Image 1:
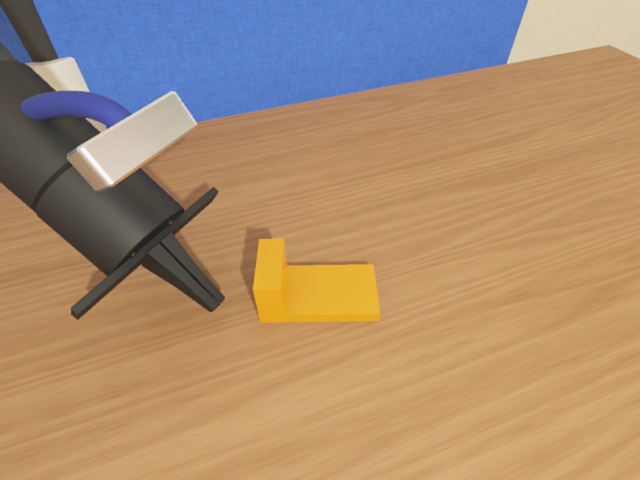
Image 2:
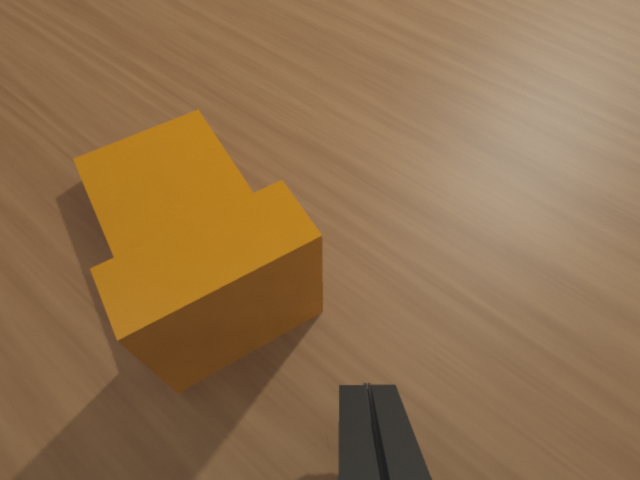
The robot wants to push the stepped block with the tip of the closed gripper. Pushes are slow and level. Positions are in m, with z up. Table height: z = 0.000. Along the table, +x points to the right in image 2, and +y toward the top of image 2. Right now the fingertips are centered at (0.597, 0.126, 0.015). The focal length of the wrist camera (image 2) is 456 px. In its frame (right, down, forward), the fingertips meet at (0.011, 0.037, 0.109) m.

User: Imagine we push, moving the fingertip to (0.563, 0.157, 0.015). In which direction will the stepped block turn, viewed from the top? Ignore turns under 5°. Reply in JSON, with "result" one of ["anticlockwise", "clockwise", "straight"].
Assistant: {"result": "straight"}
